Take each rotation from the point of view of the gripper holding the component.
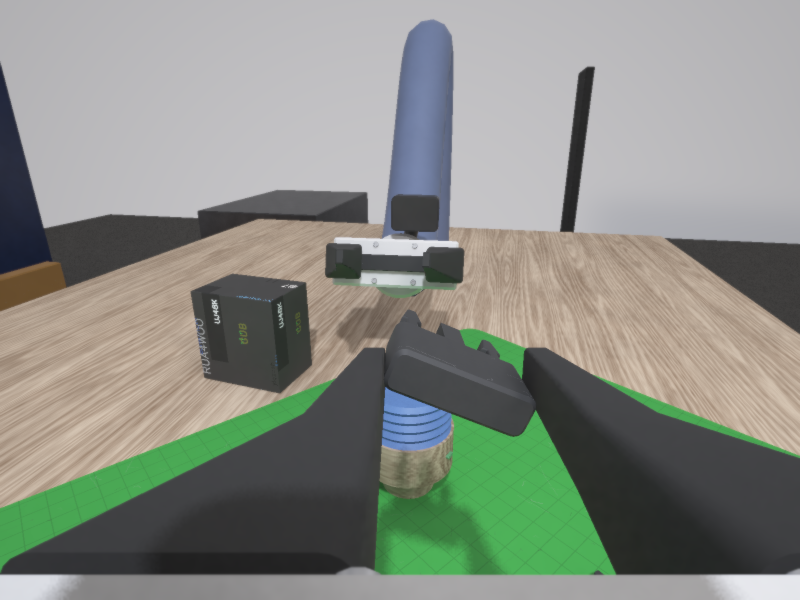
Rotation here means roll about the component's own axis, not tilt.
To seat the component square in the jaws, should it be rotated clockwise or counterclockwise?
counterclockwise
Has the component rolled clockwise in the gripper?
yes
